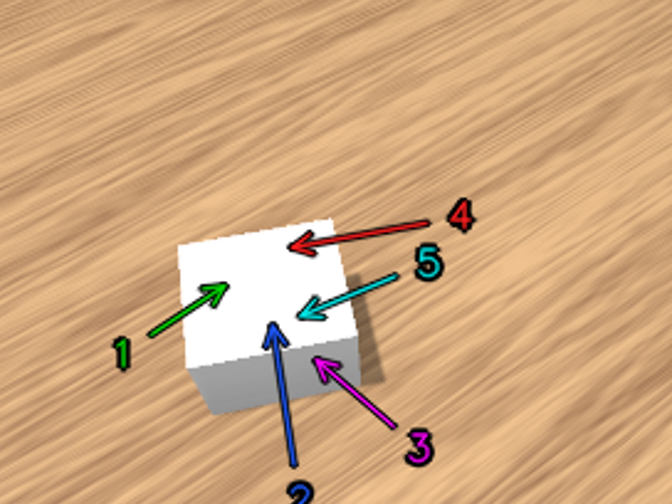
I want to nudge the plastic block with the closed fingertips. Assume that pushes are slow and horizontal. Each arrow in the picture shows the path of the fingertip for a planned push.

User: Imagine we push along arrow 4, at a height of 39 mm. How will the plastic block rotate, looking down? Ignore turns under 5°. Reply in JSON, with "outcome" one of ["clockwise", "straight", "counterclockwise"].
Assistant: {"outcome": "counterclockwise"}
